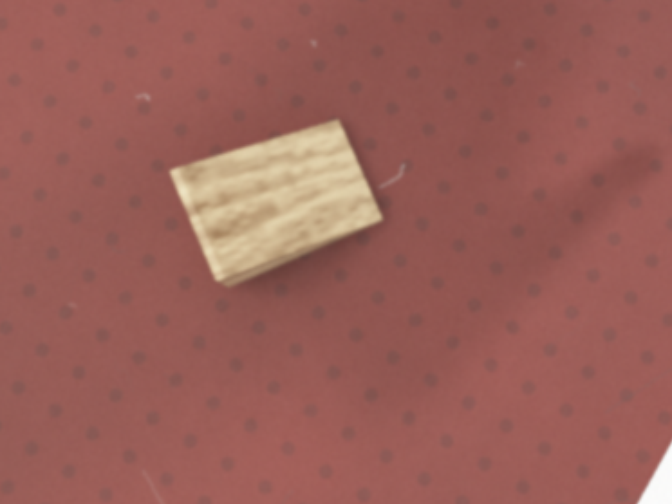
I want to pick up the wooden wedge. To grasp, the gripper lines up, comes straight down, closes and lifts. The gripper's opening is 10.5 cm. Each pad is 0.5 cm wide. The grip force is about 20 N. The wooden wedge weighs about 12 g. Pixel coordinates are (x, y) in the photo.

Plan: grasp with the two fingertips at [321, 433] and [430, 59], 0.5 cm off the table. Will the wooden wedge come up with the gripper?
No
